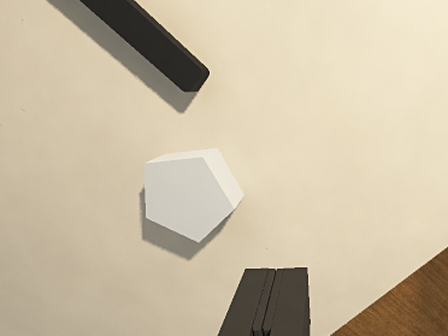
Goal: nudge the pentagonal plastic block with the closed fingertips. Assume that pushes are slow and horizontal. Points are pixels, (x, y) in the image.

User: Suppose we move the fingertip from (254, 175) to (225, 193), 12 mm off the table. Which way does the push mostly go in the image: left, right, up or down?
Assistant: left

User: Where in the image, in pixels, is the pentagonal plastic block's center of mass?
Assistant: (193, 192)

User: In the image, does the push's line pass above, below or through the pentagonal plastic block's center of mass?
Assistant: Below it

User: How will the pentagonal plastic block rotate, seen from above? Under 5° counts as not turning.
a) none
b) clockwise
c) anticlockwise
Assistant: b
